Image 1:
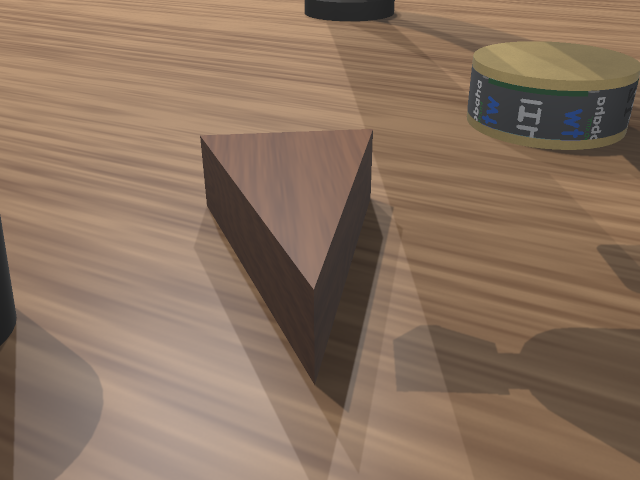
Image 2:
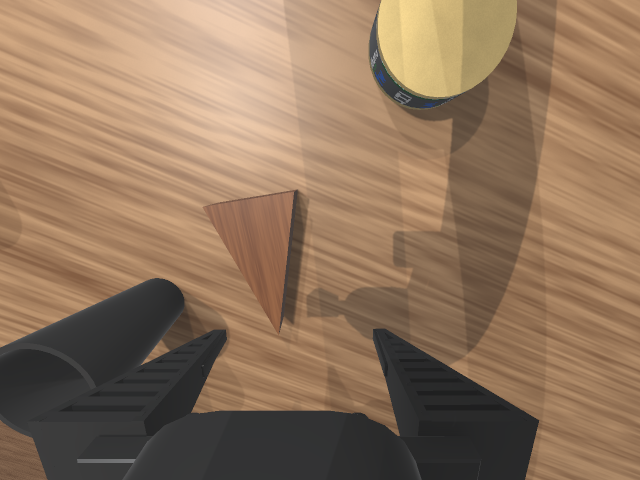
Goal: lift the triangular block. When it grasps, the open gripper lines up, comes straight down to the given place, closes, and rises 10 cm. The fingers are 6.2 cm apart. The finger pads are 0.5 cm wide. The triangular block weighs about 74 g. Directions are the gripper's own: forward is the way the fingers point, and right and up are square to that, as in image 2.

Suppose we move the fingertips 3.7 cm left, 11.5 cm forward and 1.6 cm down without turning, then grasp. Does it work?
Yes.
